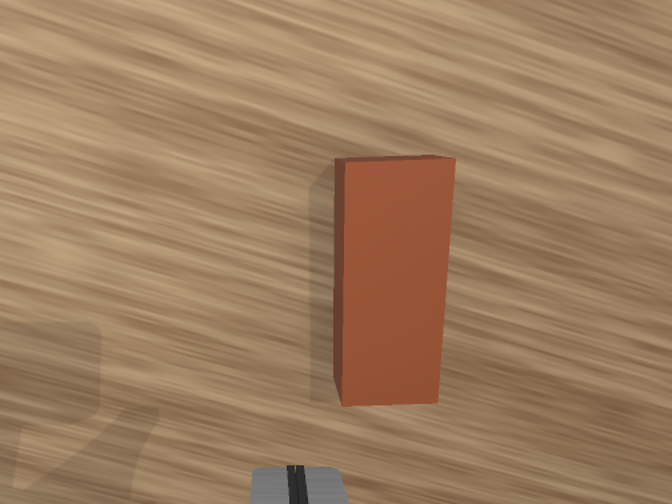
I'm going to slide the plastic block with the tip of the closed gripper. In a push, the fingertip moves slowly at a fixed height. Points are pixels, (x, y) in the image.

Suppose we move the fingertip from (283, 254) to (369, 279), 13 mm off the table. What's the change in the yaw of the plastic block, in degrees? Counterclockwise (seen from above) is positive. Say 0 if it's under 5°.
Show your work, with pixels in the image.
In the image, it goes mostly right.
The center of mass is at (386, 281).
The push's line passes through the center of mass.
Pushing right, through the center of mass, slides it with almost no turn.
Answer: 0
